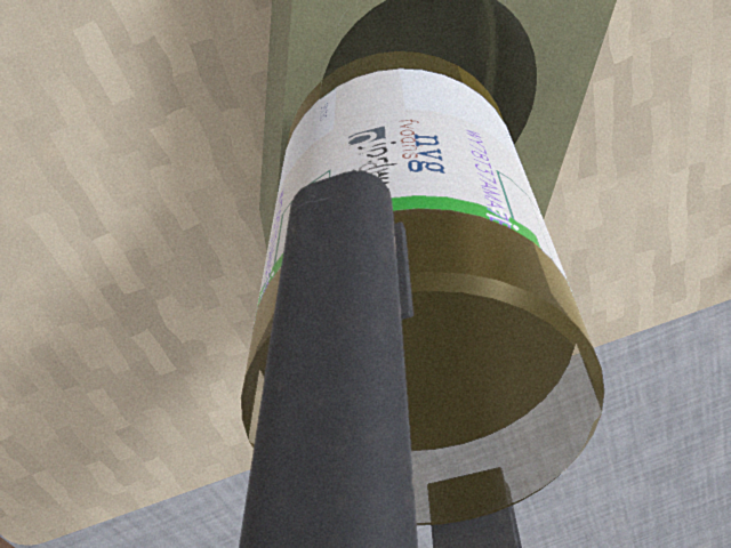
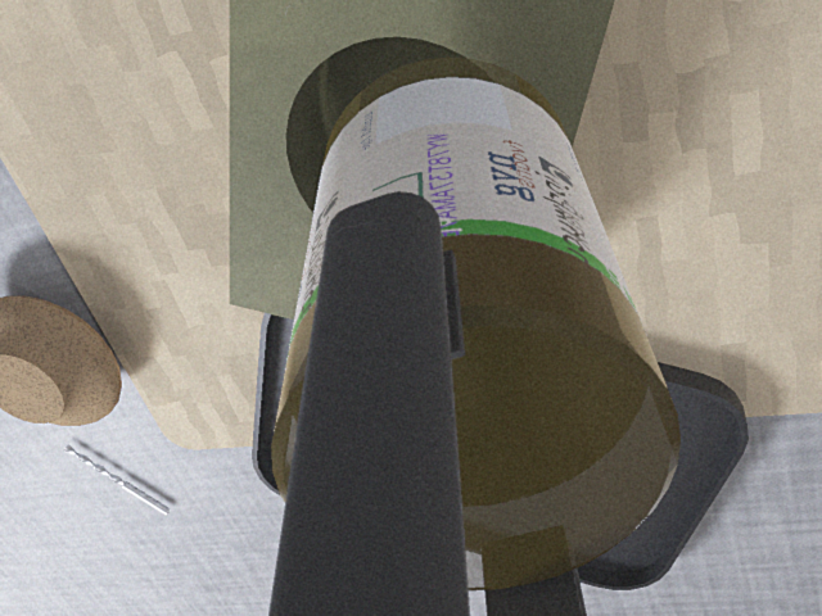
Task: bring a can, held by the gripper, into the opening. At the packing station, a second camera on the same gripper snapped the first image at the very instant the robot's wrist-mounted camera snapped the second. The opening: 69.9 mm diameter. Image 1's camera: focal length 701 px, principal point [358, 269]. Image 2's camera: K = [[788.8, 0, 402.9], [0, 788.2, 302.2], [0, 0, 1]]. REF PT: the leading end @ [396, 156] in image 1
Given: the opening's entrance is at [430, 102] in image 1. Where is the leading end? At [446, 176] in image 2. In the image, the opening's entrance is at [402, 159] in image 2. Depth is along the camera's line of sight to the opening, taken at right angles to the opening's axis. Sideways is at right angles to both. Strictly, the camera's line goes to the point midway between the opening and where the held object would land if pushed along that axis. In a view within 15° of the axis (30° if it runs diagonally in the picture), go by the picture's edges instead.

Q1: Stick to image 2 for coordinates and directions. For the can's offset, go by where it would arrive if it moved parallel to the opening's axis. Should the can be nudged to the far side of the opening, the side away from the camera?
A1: Yes

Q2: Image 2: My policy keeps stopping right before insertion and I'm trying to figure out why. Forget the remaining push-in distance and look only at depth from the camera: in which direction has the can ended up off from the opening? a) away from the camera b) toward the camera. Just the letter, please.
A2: b

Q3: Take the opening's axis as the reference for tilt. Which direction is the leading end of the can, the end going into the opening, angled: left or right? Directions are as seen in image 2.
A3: left

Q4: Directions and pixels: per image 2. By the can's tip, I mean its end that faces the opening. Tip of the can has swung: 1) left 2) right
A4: 1

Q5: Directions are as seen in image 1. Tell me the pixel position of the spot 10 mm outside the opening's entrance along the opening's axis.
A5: [439, 115]

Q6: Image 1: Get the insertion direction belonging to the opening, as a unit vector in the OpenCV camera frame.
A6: [-0.20, -0.58, 0.79]

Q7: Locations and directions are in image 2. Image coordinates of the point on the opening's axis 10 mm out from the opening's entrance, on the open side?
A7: [395, 175]

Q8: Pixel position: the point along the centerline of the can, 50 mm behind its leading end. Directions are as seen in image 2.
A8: [457, 288]

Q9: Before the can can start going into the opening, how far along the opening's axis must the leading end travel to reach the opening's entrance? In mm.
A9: 20.7 mm

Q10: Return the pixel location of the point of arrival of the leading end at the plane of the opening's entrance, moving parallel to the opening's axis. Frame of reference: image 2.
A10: [458, 143]

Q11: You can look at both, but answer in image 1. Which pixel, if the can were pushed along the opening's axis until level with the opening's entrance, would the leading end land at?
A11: [380, 126]
